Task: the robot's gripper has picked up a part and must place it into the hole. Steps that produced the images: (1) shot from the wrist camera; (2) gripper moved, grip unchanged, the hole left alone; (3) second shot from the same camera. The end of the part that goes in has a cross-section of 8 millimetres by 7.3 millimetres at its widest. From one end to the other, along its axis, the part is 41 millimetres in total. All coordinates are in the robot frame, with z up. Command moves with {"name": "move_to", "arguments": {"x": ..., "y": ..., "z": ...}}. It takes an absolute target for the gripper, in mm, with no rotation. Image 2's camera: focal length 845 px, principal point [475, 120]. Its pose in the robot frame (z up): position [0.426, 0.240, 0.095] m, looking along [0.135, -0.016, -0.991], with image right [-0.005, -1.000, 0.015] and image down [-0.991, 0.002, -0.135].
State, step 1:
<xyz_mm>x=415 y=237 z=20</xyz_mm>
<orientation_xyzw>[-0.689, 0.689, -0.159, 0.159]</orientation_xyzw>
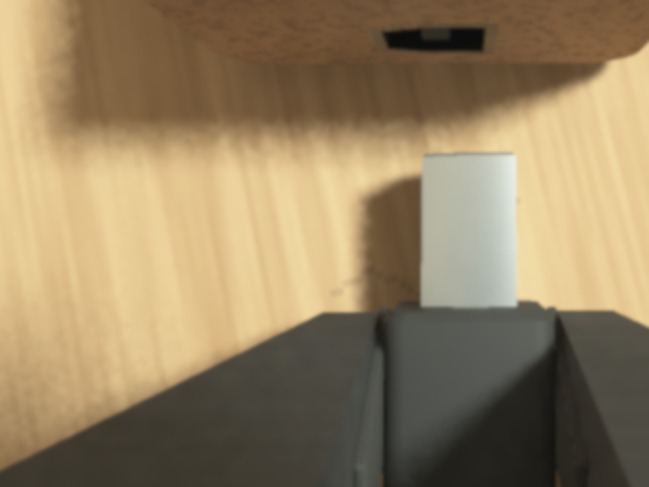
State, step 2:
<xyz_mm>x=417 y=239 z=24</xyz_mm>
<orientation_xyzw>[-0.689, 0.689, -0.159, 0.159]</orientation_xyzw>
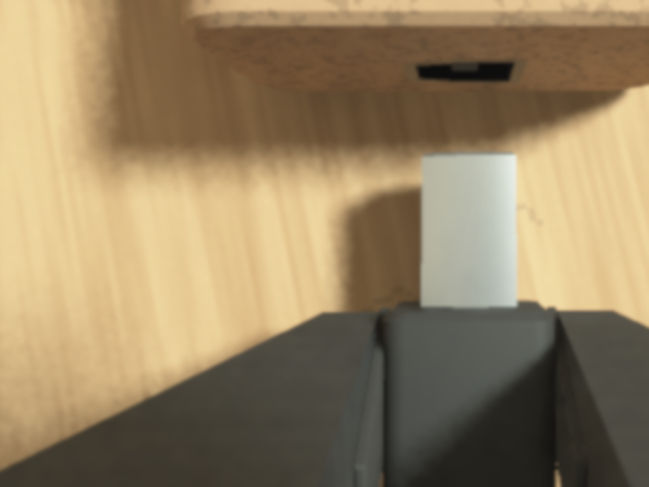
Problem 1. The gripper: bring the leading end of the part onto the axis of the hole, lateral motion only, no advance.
{"name": "move_to", "arguments": {"x": 417, "y": 239, "z": 24}}

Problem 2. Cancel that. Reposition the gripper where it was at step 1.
{"name": "move_to", "arguments": {"x": 415, "y": 237, "z": 20}}

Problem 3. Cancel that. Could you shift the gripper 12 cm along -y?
{"name": "move_to", "arguments": {"x": 417, "y": 119, "z": 24}}
